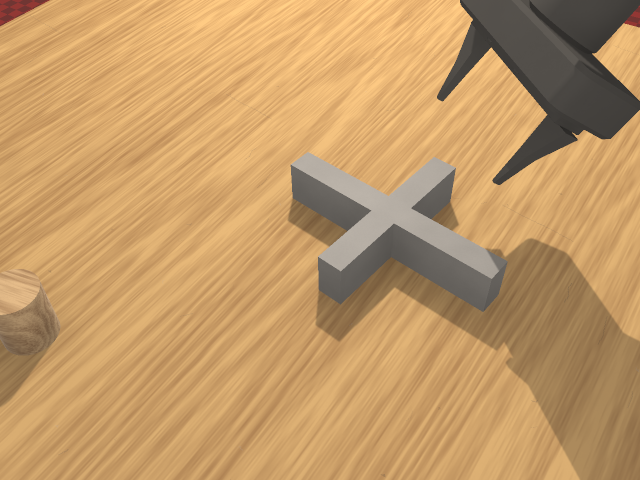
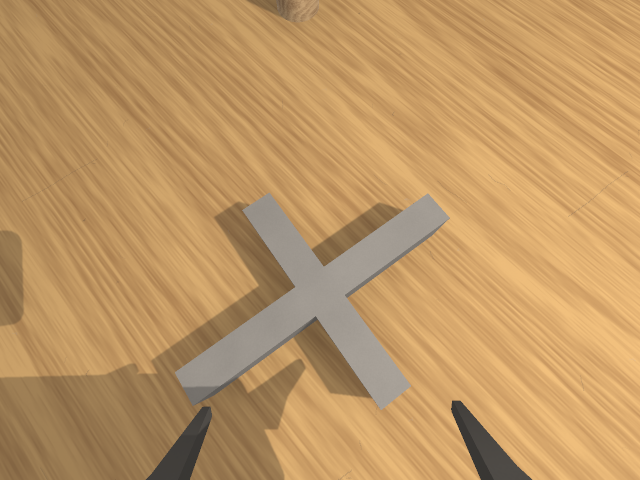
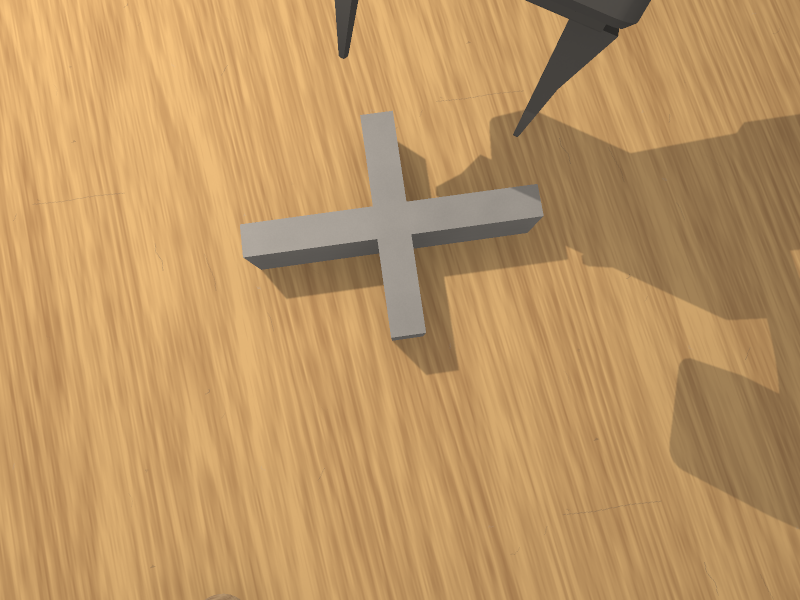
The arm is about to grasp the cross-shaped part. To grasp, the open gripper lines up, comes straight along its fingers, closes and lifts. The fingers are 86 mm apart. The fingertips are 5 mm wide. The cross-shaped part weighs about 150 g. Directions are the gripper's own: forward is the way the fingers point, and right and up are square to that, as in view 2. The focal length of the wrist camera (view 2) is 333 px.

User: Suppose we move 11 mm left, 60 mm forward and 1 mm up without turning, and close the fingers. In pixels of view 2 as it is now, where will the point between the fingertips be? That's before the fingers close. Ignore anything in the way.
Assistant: (307, 315)

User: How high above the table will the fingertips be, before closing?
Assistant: 31 mm

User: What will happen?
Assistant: It slips out of the fingers as they lift.

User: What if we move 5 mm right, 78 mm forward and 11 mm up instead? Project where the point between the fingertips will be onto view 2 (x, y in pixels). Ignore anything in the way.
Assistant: (335, 283)

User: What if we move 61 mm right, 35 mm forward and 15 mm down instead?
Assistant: (458, 370)

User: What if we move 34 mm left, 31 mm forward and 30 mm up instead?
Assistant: (246, 294)
